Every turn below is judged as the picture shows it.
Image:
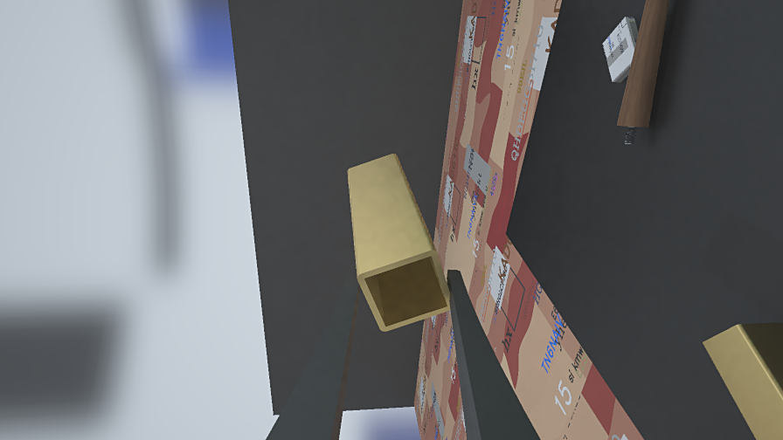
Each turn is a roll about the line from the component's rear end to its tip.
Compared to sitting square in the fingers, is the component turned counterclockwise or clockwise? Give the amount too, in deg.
Counterclockwise, 20 degrees
